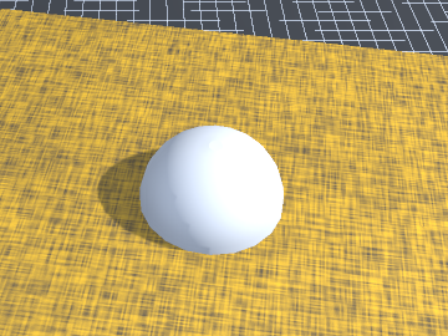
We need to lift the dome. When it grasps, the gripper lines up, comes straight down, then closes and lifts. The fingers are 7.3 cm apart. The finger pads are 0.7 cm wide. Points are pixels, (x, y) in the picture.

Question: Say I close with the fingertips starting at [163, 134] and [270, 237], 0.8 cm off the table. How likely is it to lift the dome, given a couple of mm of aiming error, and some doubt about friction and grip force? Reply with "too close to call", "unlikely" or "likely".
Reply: likely
